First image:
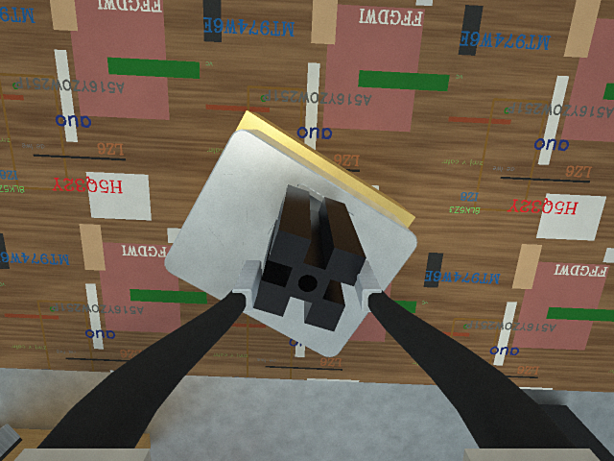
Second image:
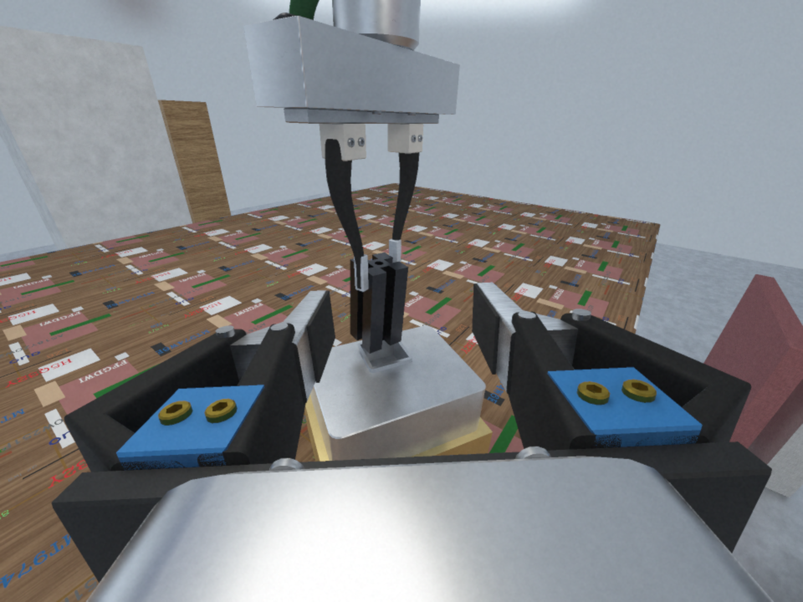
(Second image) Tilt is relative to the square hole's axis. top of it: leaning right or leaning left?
right

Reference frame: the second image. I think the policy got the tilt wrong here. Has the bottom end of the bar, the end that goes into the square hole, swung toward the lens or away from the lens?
away

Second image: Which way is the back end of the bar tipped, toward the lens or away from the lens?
Toward the lens

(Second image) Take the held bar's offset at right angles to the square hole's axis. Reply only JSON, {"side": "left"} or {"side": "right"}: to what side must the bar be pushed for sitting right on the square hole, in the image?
{"side": "right"}

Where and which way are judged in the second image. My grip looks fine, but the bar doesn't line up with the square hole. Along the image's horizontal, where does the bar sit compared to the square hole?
To the left of it.

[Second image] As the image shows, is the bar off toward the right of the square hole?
No

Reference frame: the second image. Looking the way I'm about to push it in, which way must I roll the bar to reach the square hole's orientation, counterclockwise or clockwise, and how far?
Clockwise, 13°.

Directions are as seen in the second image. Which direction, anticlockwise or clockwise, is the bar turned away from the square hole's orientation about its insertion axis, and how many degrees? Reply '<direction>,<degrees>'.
anticlockwise,13

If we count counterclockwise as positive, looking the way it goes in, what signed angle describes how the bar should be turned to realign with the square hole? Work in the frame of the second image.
-13°

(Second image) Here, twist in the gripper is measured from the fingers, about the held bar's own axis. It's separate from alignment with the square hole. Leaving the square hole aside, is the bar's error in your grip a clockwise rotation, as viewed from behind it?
Yes

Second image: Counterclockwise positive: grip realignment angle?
+19°

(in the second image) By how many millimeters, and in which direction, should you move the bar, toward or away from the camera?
2.6 mm toward the camera

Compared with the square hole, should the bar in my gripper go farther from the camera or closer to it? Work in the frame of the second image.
It should go closer to the camera.
